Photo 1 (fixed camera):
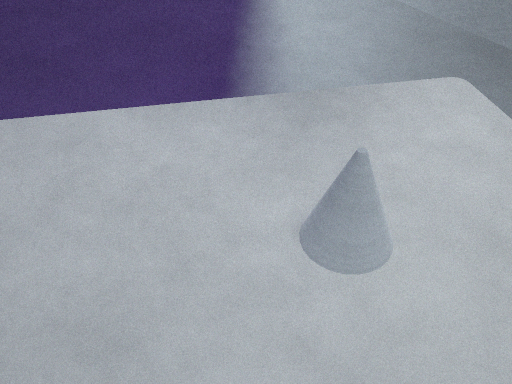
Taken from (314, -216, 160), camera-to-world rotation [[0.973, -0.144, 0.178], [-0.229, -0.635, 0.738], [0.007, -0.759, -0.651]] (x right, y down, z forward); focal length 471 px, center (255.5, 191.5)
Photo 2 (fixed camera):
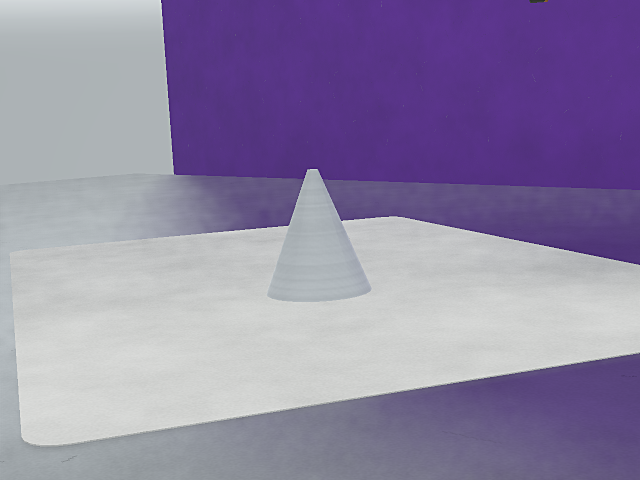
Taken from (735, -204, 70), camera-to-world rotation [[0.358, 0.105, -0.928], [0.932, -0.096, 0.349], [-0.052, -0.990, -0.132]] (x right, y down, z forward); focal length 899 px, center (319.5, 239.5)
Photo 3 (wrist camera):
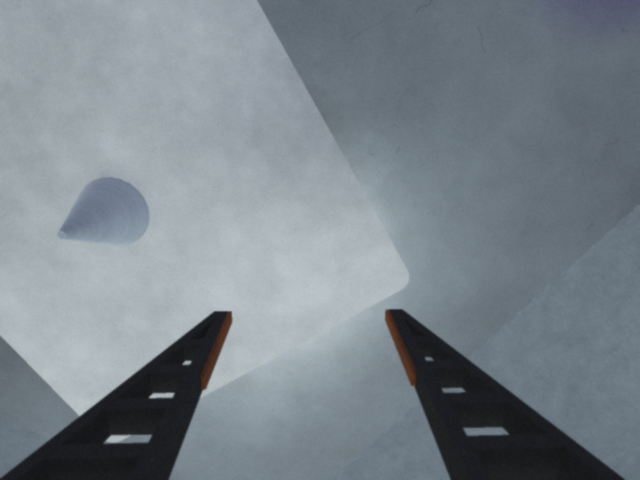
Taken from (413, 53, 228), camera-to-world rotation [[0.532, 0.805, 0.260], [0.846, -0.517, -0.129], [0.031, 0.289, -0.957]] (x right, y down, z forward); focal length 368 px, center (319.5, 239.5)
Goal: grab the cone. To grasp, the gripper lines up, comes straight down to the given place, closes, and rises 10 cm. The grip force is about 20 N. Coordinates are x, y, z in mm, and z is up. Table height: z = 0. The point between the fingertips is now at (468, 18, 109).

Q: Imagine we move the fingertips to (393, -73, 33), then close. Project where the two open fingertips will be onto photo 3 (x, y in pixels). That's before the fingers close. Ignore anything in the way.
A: (37, 226) and (142, 225)

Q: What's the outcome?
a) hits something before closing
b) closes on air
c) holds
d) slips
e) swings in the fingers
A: c
